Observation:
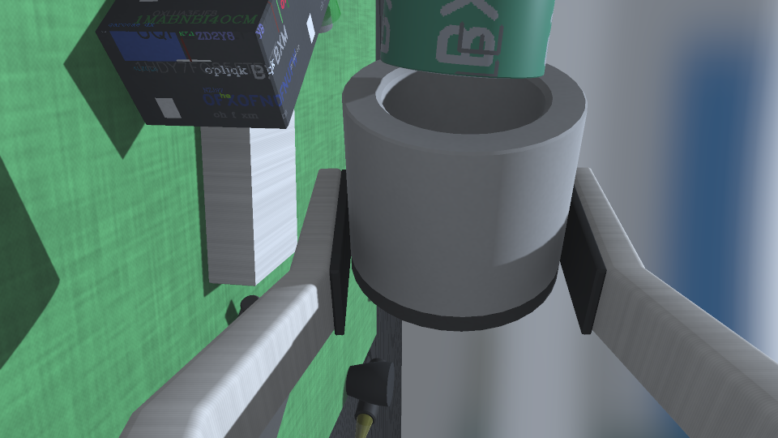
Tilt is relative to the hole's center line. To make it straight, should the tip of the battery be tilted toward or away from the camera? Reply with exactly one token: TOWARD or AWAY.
AWAY
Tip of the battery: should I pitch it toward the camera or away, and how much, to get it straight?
Away, 18°
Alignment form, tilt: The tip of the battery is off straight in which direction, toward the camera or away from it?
The tip is off straight by 18° toward the camera.
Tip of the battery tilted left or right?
Left
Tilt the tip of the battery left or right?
Right
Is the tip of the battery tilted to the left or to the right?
The tip is tilted to the left.
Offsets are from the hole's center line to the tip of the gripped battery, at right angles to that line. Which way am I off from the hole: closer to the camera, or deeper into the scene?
Closer to the camera.
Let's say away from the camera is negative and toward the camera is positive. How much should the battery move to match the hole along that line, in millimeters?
-3.0 mm
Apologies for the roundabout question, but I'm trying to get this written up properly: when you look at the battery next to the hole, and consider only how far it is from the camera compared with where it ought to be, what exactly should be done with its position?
Move it farther from the camera
